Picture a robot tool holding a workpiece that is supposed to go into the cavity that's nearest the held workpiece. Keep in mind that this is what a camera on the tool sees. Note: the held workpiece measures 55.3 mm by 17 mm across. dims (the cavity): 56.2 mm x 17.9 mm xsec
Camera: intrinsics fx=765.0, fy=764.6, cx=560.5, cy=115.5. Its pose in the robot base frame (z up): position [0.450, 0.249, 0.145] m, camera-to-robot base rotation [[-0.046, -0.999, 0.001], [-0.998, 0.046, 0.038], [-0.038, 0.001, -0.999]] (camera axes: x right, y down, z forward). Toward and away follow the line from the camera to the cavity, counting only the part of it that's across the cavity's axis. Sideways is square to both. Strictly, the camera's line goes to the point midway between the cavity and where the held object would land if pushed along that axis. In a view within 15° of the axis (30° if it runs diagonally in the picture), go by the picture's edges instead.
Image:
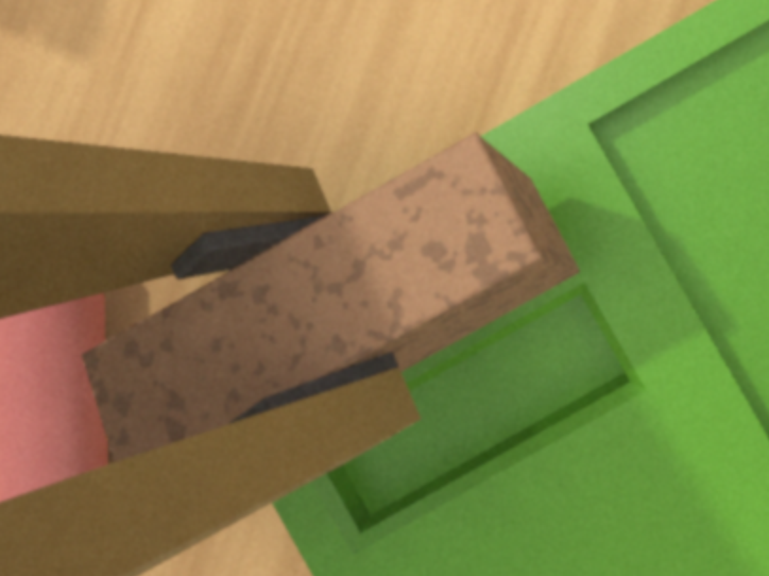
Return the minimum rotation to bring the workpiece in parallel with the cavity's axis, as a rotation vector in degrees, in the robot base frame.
[7, -14, 0]
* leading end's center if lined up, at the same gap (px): [455, 451]
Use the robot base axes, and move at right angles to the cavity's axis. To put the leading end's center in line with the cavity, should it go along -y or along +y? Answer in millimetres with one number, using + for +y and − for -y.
-6.9
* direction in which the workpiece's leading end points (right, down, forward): [0.16, 0.24, 0.96]
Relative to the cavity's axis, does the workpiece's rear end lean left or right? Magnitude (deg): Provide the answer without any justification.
left, 13.4°
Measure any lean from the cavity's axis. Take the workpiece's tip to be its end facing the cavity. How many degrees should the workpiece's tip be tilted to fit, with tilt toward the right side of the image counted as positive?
-13.4°
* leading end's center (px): [405, 308]
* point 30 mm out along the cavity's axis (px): [433, 505]
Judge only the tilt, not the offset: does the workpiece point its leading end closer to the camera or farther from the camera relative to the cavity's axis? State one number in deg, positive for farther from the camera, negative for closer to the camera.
8.6
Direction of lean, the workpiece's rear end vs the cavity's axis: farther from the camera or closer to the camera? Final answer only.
closer
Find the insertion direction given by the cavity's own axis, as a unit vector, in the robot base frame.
[0.00, 0.00, -1.00]
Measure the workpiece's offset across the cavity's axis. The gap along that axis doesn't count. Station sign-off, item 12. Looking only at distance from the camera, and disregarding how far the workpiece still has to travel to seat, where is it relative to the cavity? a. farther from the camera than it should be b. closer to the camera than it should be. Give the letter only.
b
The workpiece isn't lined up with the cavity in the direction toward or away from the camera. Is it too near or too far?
Too near
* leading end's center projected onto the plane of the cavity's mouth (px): [423, 290]
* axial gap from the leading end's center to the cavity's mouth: 12.9 mm
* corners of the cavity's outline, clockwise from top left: [307, 451], [580, 297], [631, 385], [357, 539]
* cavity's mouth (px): [468, 419]
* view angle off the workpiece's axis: 20.4°
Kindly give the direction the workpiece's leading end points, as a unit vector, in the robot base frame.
[-0.25, -0.11, -0.96]
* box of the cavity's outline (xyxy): [307, 297, 631, 539]
